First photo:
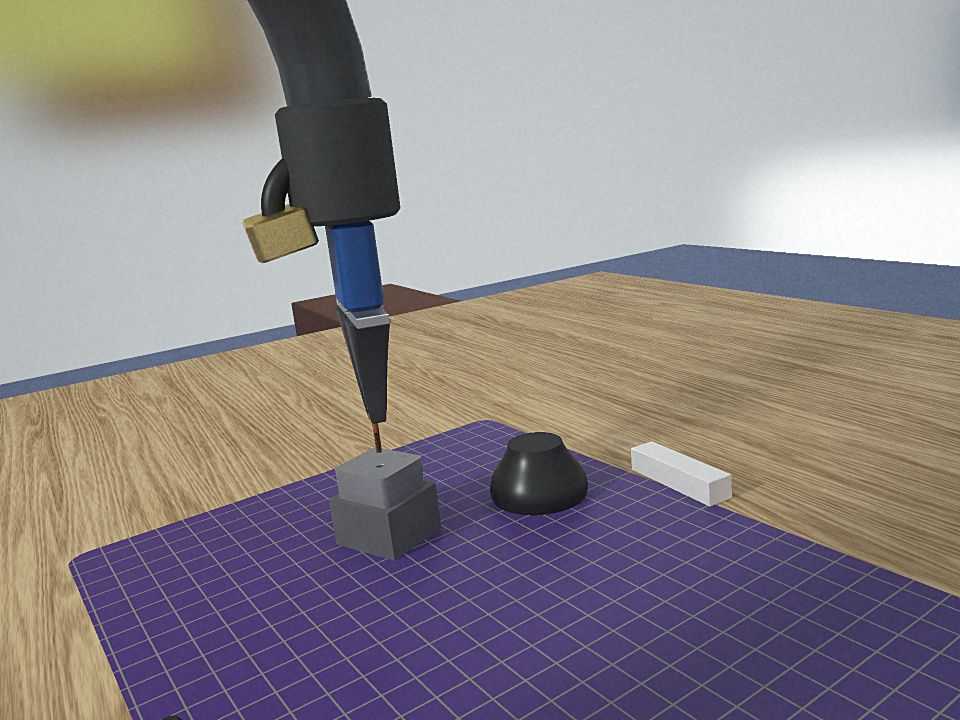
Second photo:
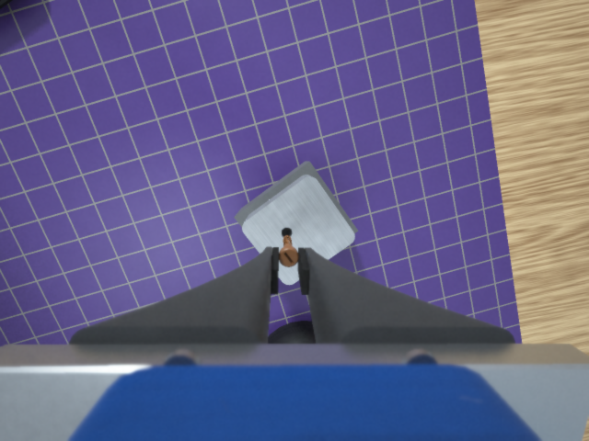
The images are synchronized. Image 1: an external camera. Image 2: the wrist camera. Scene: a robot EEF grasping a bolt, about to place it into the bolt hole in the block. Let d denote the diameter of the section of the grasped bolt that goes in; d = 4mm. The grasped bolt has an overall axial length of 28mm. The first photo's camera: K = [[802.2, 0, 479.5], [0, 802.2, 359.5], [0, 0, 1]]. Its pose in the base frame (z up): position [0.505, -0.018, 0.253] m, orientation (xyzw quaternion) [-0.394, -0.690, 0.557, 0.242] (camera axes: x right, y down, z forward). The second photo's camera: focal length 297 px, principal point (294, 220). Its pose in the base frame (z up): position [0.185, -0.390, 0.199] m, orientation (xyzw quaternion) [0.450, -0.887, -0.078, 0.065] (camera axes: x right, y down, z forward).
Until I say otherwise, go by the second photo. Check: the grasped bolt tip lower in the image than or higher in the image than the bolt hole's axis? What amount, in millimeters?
Lower, 0.6 mm
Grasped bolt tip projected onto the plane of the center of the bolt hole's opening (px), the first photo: (381, 465)
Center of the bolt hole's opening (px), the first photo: (380, 465)
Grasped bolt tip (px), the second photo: (287, 239)
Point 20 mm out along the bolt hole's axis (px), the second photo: (287, 244)
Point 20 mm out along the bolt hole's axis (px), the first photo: (376, 437)

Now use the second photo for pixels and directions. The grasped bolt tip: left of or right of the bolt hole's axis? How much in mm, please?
0.0 mm
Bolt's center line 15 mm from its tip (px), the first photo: (376, 430)

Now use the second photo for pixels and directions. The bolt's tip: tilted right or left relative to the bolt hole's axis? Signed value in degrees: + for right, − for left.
0.0
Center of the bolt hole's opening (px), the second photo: (286, 233)
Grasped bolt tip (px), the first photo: (379, 452)
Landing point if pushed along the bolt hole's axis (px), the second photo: (286, 234)
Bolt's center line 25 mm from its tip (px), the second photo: (288, 255)
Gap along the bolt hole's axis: 9.6 mm
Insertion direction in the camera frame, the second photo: [-0.04, -0.20, 0.98]

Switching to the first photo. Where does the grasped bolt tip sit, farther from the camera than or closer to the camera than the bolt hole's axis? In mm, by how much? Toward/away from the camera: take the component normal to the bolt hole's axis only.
Farther, 0.1 mm
